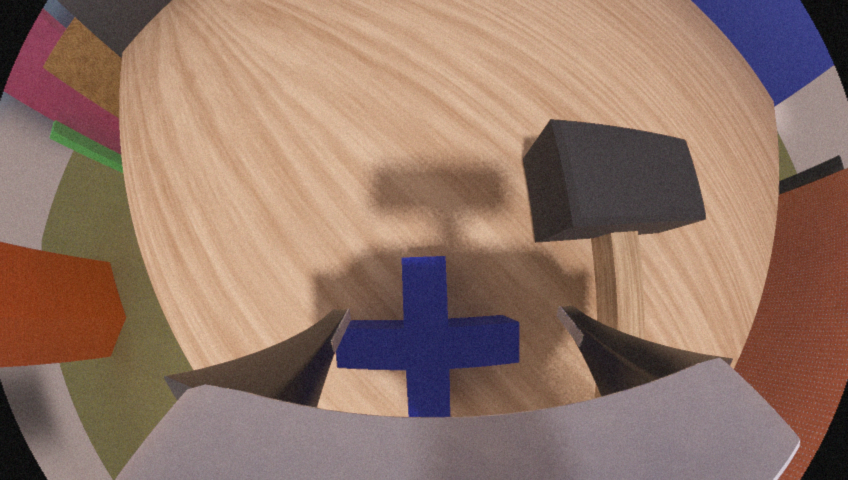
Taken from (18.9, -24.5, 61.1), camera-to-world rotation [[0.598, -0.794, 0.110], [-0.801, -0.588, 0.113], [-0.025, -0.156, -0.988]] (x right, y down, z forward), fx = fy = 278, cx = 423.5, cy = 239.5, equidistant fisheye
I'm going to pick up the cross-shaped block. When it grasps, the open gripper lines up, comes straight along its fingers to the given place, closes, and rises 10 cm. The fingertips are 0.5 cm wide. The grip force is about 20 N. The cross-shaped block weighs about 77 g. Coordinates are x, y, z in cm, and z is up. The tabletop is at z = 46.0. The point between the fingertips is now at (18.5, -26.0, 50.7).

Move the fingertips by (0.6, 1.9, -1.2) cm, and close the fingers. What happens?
The fingers miss it, and close on air.

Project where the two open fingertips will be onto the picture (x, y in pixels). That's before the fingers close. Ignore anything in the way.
(333, 271) and (521, 271)
